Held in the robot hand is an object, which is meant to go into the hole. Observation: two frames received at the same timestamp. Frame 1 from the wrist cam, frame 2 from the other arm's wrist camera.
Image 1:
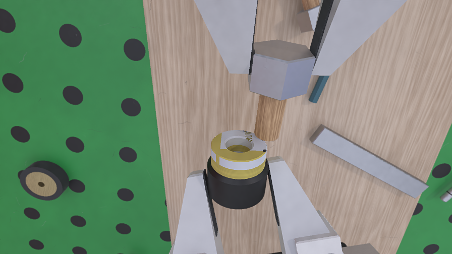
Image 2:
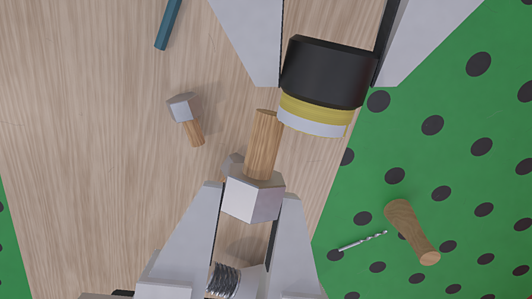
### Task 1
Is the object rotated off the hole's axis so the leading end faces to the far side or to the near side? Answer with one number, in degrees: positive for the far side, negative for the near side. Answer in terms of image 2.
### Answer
5.9

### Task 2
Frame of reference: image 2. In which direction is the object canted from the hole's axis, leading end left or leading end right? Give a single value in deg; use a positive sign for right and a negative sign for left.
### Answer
0.3

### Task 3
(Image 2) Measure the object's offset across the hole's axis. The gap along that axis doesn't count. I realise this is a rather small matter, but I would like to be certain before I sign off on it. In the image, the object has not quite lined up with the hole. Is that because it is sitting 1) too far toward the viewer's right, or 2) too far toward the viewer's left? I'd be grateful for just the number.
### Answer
2

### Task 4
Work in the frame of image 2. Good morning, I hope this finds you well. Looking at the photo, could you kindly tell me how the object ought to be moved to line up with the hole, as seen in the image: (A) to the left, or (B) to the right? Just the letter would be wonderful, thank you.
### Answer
B

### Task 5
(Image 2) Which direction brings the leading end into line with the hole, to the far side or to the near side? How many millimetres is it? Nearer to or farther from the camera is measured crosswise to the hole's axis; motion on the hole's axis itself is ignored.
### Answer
near side, 4.6 mm

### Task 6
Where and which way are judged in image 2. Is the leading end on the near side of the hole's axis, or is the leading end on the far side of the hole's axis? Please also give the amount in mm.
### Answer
far side, 4.6 mm

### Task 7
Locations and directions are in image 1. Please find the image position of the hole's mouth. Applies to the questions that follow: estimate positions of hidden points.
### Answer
(238, 143)

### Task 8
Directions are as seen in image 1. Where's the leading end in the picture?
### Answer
(266, 133)

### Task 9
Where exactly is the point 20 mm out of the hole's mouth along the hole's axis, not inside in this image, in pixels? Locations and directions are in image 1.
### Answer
(241, 96)

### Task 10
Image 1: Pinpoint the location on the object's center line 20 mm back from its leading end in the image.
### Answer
(274, 89)

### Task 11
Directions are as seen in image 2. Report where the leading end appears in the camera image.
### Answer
(271, 112)

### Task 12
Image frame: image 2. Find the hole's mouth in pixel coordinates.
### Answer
(311, 124)

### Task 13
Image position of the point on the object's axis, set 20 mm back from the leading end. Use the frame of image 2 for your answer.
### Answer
(257, 169)

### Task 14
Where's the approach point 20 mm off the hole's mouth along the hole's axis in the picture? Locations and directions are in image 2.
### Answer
(295, 181)

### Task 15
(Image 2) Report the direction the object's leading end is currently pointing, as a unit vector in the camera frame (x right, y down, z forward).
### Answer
[0.23, -0.93, -0.28]

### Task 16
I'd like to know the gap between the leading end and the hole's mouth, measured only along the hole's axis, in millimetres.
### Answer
0.7 mm

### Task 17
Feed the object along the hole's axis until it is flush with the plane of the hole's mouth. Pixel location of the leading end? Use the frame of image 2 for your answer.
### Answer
(272, 110)

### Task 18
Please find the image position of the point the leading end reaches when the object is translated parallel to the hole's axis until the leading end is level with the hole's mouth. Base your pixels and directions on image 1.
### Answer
(266, 134)
